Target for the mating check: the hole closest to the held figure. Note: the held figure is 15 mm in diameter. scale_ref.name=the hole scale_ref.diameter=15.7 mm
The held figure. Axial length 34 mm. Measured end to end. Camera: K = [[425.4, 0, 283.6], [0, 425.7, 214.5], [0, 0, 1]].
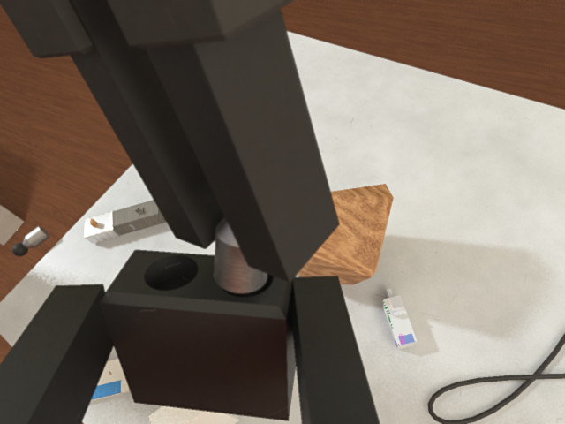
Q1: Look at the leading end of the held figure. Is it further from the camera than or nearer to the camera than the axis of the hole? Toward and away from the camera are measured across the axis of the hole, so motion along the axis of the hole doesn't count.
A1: Nearer

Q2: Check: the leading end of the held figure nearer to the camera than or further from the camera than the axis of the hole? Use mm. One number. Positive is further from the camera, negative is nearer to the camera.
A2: -2

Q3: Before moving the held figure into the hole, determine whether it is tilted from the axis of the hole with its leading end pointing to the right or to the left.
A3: Left

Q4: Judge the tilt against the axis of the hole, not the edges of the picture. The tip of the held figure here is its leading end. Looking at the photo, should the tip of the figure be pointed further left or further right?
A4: It should be pointed further right.
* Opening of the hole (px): (246, 277)
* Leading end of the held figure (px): (240, 276)
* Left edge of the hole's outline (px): (219, 280)
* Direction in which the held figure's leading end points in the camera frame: [-0.11, 0.86, 0.50]
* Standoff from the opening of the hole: 2 mm
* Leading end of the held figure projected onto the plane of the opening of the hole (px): (241, 282)
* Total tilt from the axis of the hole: 8.2 deg
